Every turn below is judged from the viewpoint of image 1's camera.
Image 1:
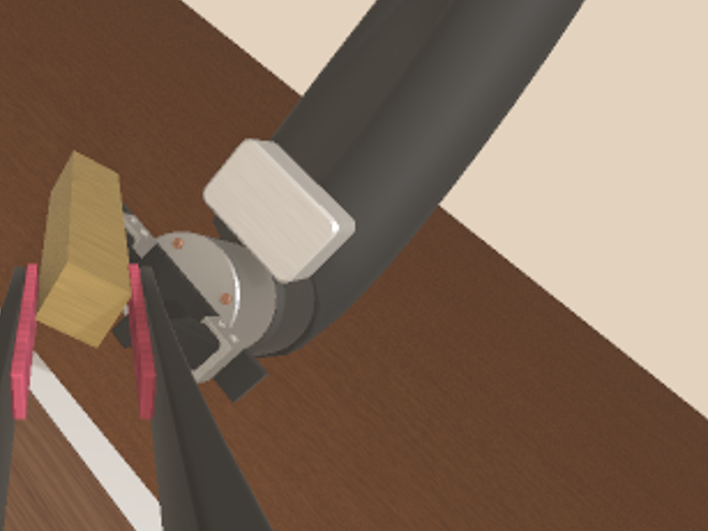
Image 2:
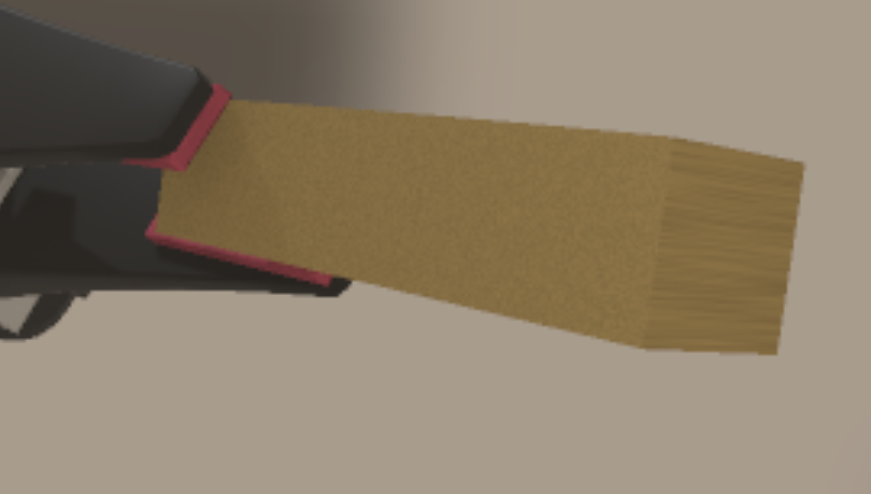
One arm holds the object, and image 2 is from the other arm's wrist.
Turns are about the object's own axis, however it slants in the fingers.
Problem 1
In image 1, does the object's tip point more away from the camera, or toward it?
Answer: away

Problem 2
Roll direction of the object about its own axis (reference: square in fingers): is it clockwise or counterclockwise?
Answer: clockwise

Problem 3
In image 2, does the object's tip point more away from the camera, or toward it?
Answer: toward

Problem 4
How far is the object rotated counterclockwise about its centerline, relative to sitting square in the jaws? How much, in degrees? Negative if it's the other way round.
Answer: -28.4
